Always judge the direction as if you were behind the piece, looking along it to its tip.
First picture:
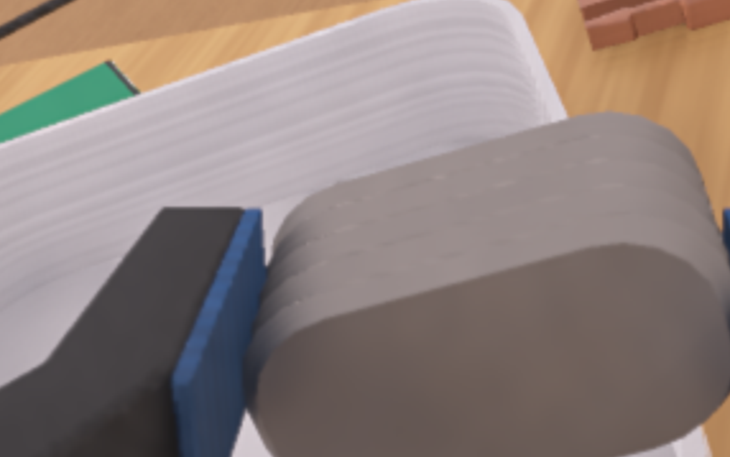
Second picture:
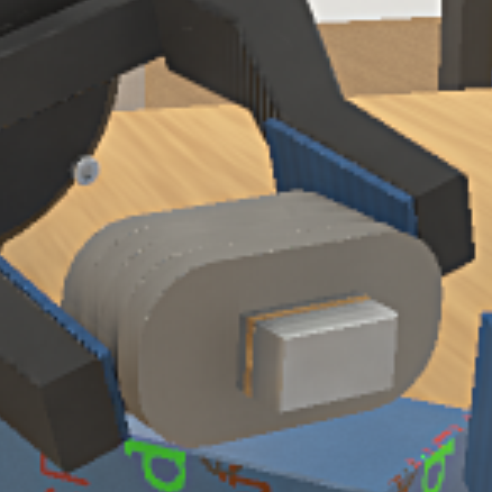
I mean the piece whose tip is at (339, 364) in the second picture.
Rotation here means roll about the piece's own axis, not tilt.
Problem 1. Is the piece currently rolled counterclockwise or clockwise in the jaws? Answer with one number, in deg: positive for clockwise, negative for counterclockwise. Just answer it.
-17
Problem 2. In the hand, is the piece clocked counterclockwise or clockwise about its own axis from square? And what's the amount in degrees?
counterclockwise, 17°
